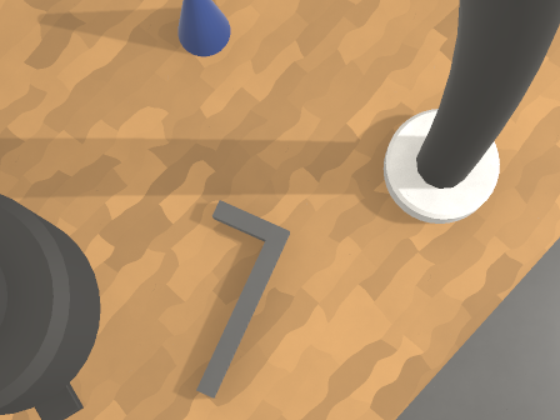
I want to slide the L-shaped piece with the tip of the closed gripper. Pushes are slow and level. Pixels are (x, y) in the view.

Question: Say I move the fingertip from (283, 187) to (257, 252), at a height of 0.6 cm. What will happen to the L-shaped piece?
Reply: It slides along with almost no turn.
